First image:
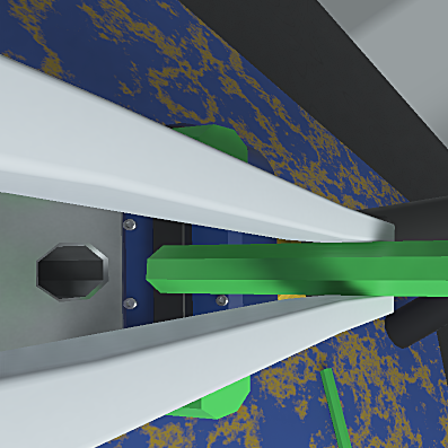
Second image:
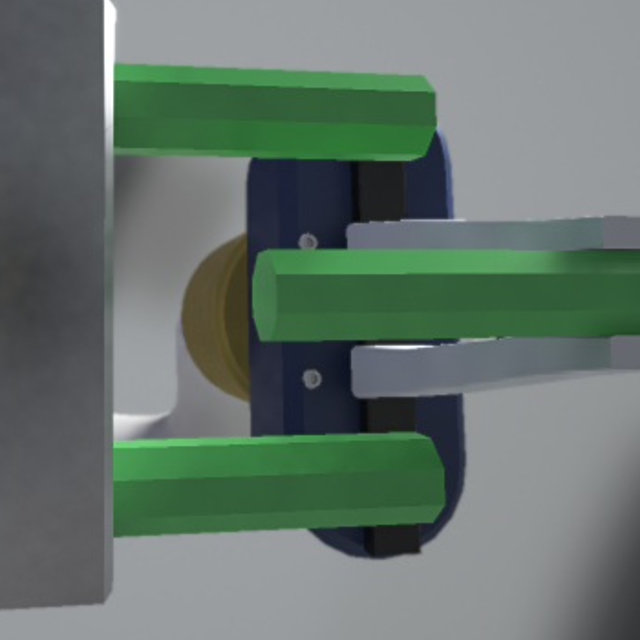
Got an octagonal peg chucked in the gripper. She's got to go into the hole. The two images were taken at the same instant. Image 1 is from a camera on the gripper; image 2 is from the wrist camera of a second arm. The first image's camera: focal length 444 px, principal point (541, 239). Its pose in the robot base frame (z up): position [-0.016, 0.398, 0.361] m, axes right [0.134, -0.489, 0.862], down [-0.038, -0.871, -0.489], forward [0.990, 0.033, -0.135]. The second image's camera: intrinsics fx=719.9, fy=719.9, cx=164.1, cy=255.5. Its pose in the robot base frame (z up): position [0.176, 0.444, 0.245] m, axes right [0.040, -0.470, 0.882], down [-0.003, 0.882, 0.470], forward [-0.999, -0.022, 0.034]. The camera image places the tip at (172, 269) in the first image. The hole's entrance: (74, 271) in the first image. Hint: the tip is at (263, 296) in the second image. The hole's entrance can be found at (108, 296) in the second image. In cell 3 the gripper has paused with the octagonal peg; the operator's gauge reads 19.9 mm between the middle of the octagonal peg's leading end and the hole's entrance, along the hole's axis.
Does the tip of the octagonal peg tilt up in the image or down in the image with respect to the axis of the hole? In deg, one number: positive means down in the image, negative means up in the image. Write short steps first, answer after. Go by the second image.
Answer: Tip at (263, 296)
50 mm back along its center line: (609, 293)
If it were straight, that would be at (611, 295)
The difference has a component of 1.7 px up in the image
At about 7.14 px/mm, that's 1.7 / 7.14 = 0.2 mm
Its rear end leans asin(0.2 / 50) = 0° that way
=> 0
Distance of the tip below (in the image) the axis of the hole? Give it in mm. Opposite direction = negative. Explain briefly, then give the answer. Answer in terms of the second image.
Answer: Tip at (263, 296), hole at (108, 296)
Gap along the axis ≈ 19.9 mm
Pushed straight in, it lands at (112, 296)
Its miss has a component of 0.4 px down in the image
Scale that way ≈ 7.53 px/mm
Offset = 0.4 / 7.53 = 0.1 mm
=> 0.1
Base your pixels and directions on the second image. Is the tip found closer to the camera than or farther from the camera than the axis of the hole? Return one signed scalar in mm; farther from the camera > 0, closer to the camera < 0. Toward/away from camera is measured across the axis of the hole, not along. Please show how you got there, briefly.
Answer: The second image: tip at (263, 296), hole at (108, 296)
The first image: tip at (172, 269), hole at (74, 271)
Let g be the gap along the axis, d the offset away from the second image's camera, and s the offset downward in the second image
s ≈ 0.0 mm
In the second image it looks 20.3 mm out along the axis: 1.0 g - 0.05 d = 20.3
In the first image it looks 17.0 mm out along the axis: 0.51 g - 0.86 d - 0.04 s = 17.0
Solving: g = 19.9 mm, d = -8.0 mm
=> -8.0
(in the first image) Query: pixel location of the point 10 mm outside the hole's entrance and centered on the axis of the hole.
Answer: (105, 271)
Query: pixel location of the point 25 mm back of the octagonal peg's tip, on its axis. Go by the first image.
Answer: (253, 268)
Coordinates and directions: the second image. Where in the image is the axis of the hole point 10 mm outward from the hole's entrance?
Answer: (180, 296)
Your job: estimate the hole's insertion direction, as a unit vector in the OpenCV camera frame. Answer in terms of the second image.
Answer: [-0.99, 0.00, -0.13]
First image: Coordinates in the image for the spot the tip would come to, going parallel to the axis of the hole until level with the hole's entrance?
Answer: (112, 269)
